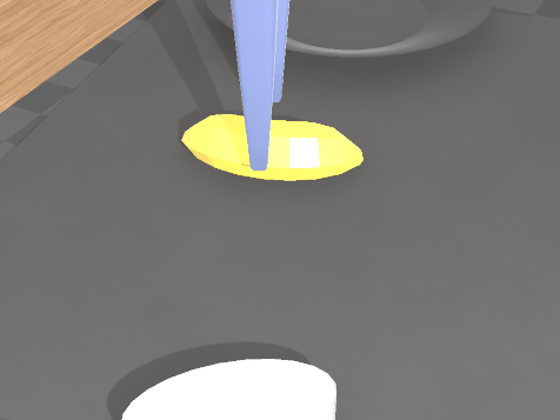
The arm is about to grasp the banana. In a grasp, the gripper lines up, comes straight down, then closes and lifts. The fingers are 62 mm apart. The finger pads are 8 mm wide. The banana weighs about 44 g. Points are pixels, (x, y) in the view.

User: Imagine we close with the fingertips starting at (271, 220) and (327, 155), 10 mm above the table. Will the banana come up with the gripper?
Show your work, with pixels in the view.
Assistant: Way in: a finger hits the banana at (323, 131).
Answer: No.
